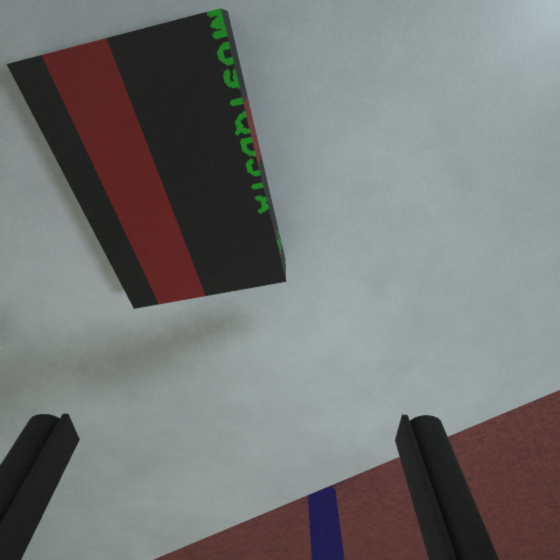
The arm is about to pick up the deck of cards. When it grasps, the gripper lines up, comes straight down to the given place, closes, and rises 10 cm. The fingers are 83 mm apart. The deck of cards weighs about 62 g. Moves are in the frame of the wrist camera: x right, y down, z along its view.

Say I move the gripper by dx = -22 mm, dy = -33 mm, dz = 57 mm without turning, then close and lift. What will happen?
It slips out as the fingers close.

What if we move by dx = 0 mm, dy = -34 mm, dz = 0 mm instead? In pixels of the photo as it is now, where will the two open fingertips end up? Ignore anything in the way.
(75, 292) and (397, 294)

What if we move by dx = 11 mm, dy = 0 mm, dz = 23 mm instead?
(149, 398) and (411, 399)
